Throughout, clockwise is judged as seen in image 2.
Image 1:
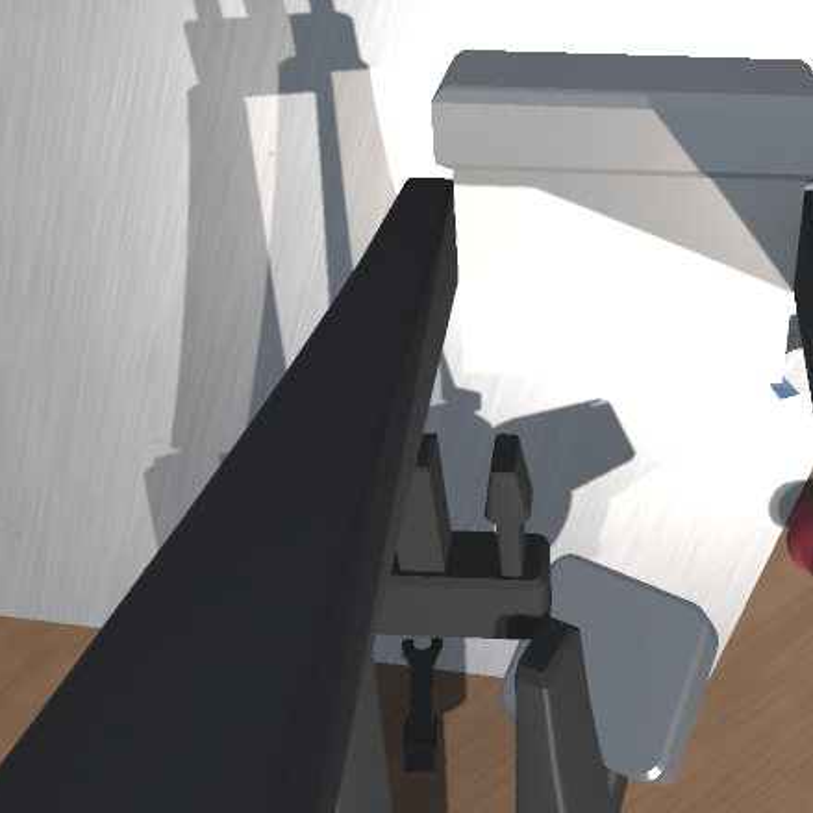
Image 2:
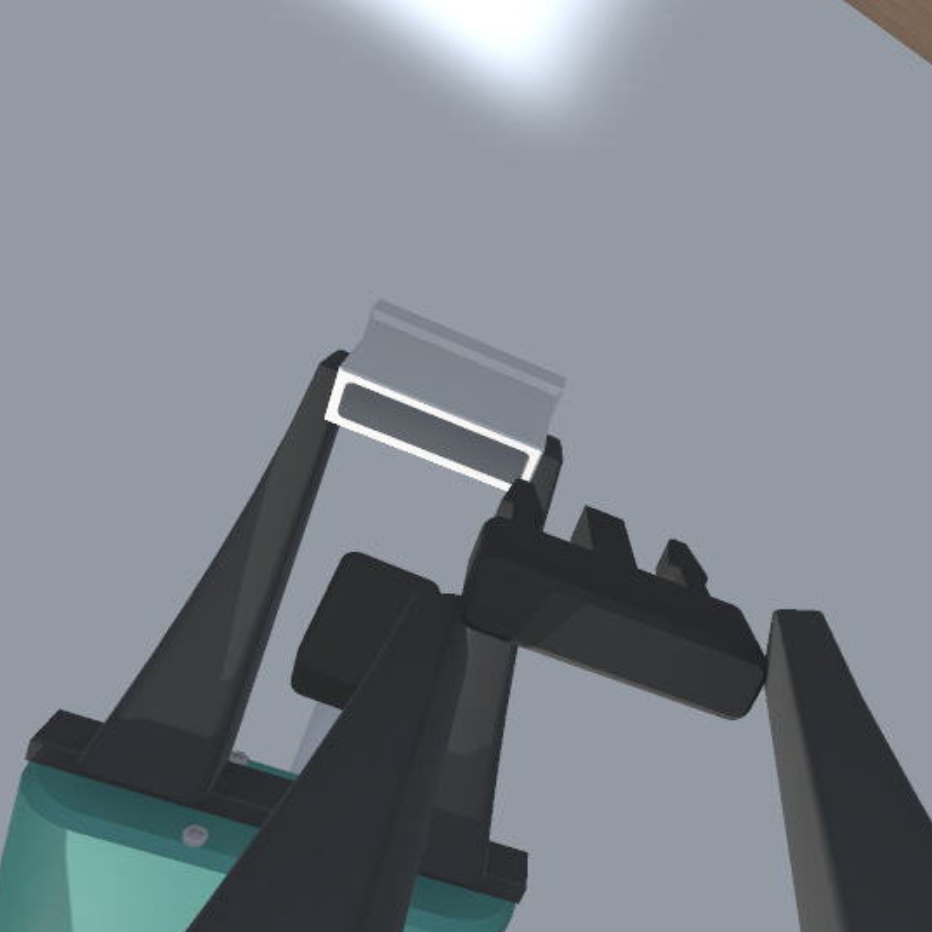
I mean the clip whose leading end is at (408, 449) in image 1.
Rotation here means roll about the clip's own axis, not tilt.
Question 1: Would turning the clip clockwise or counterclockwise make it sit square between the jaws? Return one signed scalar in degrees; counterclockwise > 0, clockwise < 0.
+21
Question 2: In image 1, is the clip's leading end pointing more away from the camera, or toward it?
toward
